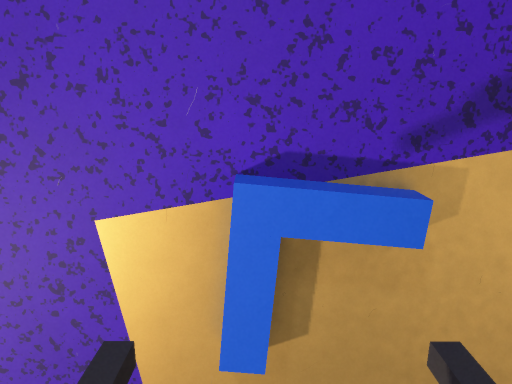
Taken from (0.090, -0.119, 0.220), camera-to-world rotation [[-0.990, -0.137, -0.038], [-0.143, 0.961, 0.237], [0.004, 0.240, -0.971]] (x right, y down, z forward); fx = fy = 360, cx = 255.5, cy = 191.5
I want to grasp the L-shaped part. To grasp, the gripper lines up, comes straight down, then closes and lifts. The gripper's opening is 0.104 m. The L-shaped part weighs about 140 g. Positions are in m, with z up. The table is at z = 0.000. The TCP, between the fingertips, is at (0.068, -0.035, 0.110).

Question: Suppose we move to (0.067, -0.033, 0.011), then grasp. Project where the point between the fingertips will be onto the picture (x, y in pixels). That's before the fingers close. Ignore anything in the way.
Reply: (272, 248)

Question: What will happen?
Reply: It's held firmly, and lifts cleanly.

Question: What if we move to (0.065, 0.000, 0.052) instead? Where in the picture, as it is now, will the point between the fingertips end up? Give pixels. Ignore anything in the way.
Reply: (268, 336)

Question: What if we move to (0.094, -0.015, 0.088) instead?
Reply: (210, 352)

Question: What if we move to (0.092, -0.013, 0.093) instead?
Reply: (212, 364)
